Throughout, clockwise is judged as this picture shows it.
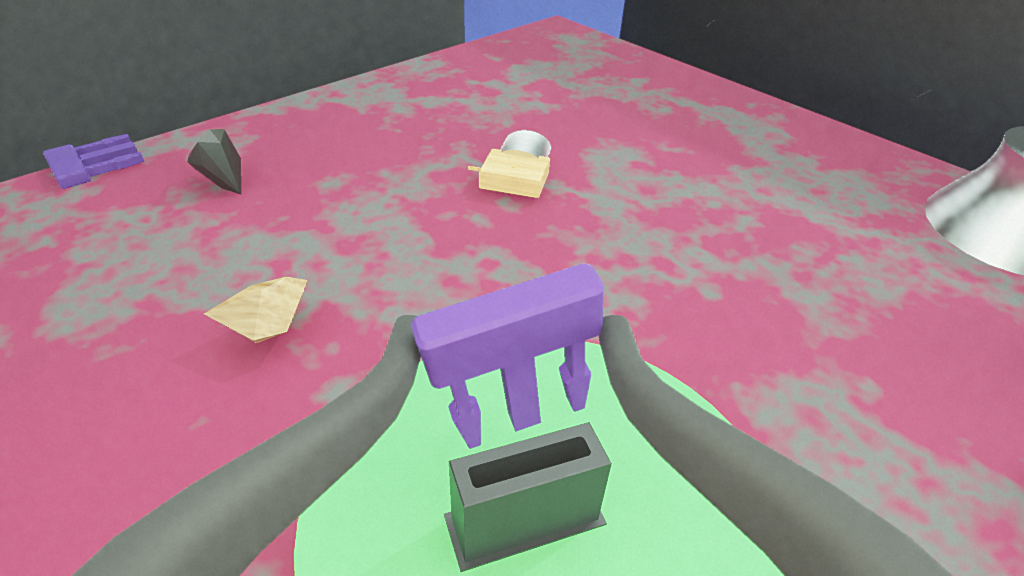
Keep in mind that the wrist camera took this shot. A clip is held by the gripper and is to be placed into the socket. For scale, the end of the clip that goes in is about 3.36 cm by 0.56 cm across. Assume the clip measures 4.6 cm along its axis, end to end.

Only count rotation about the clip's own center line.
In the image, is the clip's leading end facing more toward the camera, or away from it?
Away
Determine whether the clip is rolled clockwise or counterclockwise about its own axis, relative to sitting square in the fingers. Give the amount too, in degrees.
Counterclockwise, 19 degrees
